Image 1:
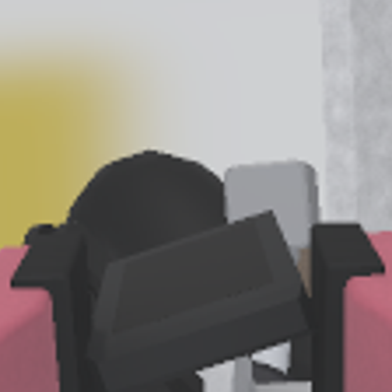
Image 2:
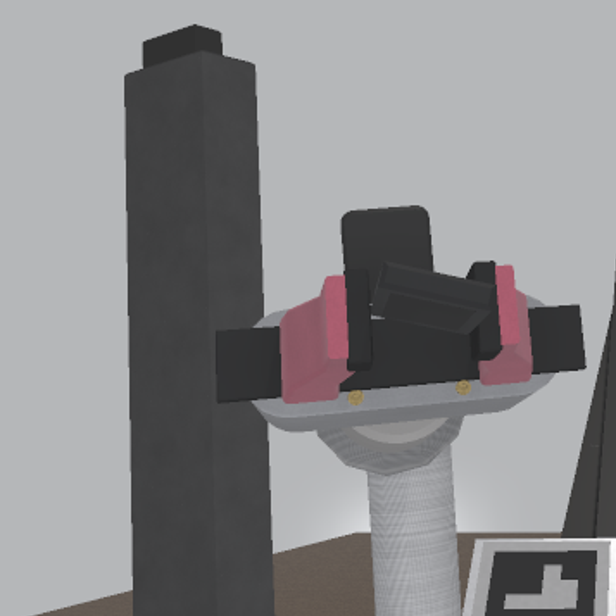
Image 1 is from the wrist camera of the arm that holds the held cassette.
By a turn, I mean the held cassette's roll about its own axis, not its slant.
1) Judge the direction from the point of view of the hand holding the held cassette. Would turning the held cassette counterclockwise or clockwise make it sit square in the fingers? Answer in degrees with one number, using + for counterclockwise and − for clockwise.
-16.1
